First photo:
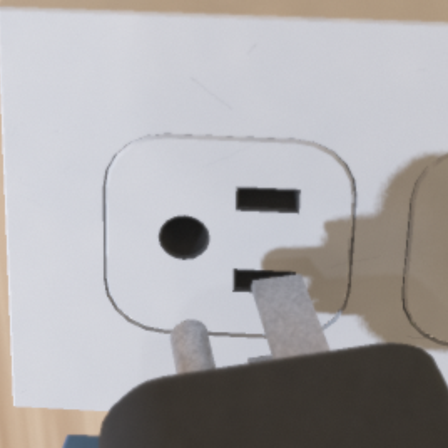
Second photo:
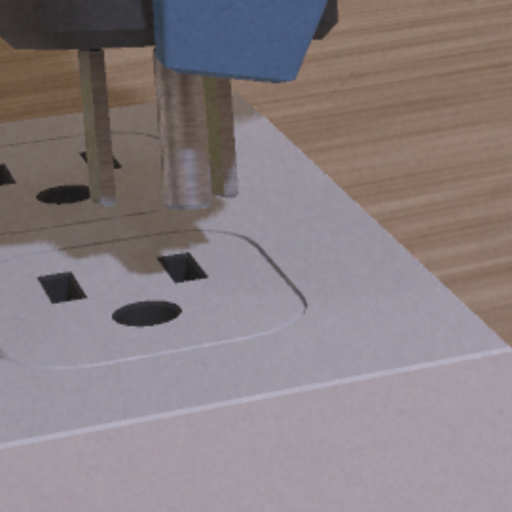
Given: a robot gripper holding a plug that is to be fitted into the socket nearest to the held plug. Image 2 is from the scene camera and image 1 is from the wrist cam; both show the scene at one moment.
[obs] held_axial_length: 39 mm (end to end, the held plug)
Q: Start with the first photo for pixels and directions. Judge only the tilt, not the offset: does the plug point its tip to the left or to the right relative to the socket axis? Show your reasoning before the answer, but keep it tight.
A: Tip at [233, 324]
10 mm back along its center line: [253, 397]
If it were straight, that would be at [233, 393]
The difference has a component of 19.7 px to the right
At about 8.72 px/mm, that's 19.7 / 8.72 = 2.3 mm
Its tail end leans asin(2.3 / 10) = 13° that way, so its tip points to the left
So: Left
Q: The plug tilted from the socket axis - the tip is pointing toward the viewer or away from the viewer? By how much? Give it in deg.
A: 5 degrees toward
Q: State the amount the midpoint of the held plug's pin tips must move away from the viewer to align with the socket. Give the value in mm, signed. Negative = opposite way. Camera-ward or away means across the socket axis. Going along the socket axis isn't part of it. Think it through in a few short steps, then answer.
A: The first photo: tip at [233, 324], socket at [227, 239]
The second photo: tip at [175, 203], socket at [133, 293]
Let g be the gap along the axis, d the offset away from the first photo's camera, and s the offset to the right in the first photo
s ≈ 0.8 mm
In the first photo it looks 9.7 mm out along the axis: 0.63 g + 0.78 d = 9.7
In the second photo it looks 8.7 mm out along the axis: 0.93 g + 0.07 d + 0.35 s = 8.7
Solving: g = 8.6 mm, d = 5.5 mm
So: -5.5
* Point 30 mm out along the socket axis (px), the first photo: [226, 447]
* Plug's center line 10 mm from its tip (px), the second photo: [168, 104]
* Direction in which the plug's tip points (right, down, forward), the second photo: [0.04, 0.98, 0.21]
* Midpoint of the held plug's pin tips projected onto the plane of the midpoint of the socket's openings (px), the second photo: [184, 281]
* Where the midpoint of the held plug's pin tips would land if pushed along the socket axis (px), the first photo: [233, 274]
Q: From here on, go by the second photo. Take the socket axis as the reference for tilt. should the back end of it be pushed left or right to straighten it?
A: left
